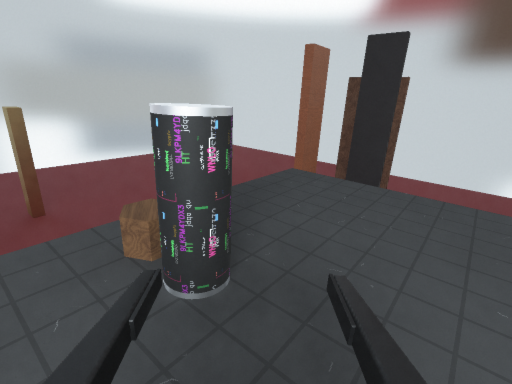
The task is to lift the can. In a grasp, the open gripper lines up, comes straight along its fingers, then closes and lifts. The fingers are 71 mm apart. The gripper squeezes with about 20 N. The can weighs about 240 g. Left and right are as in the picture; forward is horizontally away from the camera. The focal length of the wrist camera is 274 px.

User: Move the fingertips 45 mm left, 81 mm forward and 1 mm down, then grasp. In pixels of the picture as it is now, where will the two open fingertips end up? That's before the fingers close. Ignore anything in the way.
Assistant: (134, 203) and (235, 207)

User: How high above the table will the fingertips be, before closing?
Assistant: 66 mm

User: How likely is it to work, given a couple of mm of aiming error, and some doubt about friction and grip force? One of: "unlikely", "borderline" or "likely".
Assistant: borderline

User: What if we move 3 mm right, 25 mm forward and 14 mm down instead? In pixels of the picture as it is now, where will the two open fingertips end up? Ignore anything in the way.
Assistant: (185, 269) and (318, 272)

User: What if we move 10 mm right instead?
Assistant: (184, 277) and (349, 282)

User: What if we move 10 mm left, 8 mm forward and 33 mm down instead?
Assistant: (151, 322) and (294, 325)

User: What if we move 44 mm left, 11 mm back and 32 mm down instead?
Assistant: (54, 351) and (222, 355)

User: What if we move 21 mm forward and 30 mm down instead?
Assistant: (178, 298) and (310, 302)

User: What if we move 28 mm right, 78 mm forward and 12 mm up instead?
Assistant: (239, 193) and (342, 196)

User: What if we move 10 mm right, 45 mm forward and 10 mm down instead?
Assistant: (203, 244) and (322, 248)

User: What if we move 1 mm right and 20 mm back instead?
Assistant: (146, 312) and (343, 317)
